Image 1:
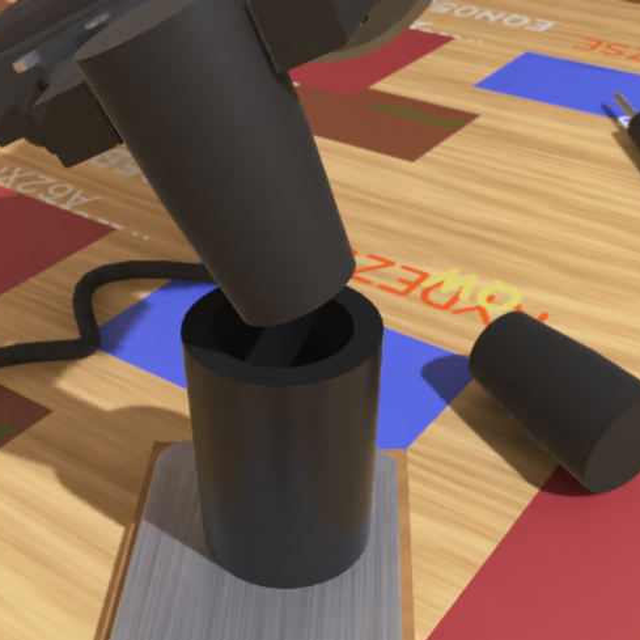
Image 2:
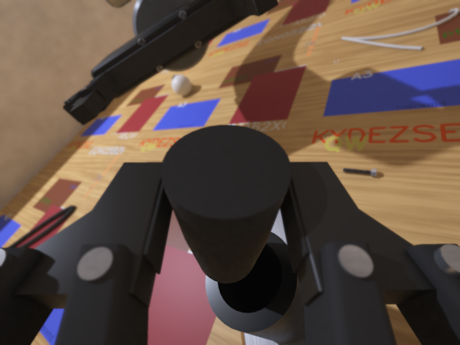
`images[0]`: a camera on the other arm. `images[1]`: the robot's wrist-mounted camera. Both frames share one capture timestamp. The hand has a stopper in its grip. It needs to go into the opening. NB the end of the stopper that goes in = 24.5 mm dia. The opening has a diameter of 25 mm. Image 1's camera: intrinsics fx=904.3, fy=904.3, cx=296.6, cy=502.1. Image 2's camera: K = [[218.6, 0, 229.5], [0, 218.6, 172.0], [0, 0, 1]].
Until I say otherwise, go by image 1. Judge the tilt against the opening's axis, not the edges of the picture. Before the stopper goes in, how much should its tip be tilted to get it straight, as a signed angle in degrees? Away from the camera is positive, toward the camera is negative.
+5°
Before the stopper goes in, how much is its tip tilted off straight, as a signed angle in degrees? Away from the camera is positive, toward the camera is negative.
-5°
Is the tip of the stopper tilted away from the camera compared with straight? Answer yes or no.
no
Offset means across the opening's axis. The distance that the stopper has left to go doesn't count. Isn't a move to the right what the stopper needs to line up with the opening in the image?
No
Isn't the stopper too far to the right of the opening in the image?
Yes
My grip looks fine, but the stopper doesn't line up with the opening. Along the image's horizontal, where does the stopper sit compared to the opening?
To the right of it.
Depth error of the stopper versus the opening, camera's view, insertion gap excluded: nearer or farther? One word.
nearer
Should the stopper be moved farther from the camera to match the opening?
Yes
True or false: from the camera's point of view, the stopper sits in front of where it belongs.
True
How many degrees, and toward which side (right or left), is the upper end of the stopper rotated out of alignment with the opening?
24° to the left
